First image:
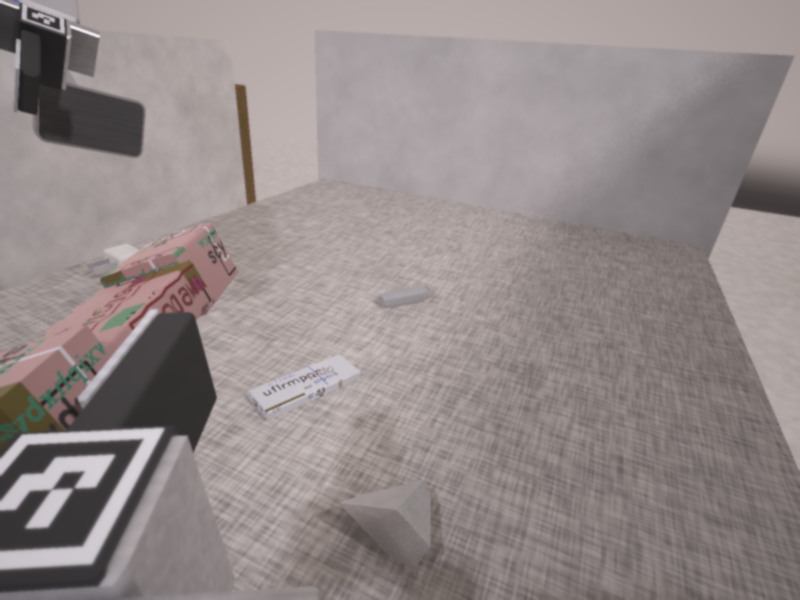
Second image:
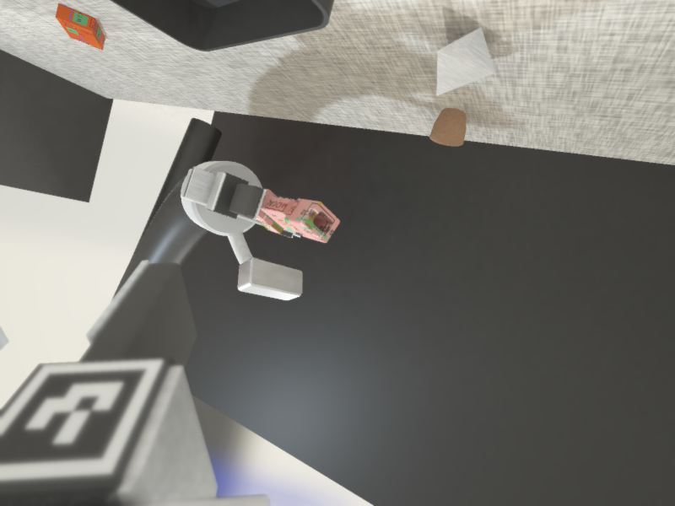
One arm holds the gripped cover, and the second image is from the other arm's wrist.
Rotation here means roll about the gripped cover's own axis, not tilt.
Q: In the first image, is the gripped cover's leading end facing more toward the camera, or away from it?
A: Away
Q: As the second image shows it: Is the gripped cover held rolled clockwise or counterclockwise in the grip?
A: Clockwise
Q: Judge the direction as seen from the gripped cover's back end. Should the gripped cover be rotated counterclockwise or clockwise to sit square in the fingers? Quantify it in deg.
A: Clockwise, 18°
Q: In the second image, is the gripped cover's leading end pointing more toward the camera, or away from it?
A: Toward
